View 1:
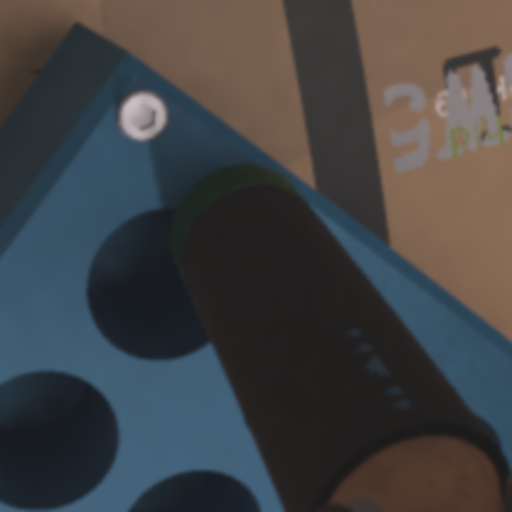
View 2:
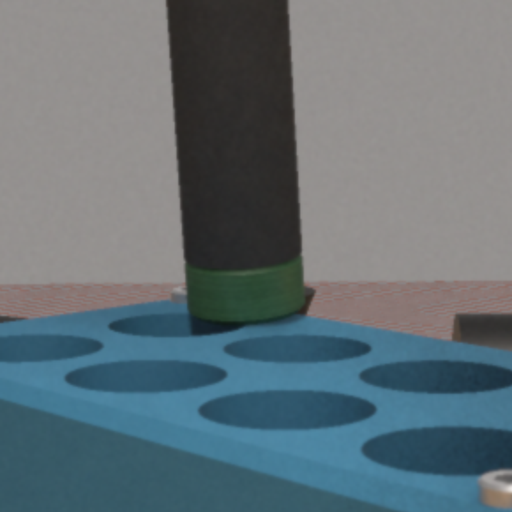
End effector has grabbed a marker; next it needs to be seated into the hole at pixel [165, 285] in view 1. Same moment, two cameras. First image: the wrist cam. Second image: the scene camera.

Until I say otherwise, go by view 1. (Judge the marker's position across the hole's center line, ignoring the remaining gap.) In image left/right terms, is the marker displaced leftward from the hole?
No
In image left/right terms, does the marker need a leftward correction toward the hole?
Yes
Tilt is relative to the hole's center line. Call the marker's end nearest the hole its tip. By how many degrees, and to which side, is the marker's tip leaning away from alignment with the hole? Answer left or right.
1.8 degrees, right
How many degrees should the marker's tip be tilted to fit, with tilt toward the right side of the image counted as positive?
-1.8°
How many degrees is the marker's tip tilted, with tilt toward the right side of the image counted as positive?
1.8°
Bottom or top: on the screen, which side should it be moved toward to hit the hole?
bottom
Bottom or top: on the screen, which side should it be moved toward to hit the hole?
bottom
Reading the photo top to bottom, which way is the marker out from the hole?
Toward the top
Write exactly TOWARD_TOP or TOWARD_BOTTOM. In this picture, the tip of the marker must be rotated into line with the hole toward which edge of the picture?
TOWARD_BOTTOM
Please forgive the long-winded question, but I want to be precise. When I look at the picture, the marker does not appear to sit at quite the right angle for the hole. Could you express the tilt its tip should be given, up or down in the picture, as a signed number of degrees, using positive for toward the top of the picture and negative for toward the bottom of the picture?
-6.5°
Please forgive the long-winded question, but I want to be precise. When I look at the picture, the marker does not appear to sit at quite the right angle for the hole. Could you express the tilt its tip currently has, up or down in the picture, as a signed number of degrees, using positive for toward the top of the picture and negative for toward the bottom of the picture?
+6.5°
